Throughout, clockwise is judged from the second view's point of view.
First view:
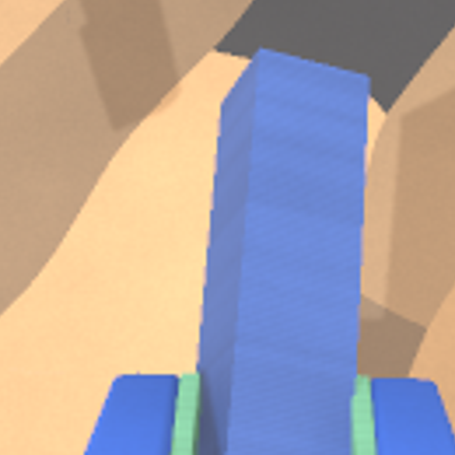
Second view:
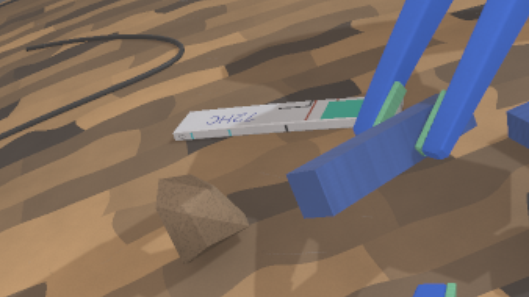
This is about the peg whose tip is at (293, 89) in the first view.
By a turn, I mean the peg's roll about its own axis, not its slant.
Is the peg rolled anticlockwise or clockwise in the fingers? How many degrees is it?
20° anticlockwise

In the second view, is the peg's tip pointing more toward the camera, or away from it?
toward

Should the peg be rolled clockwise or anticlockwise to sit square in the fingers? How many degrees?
20° clockwise
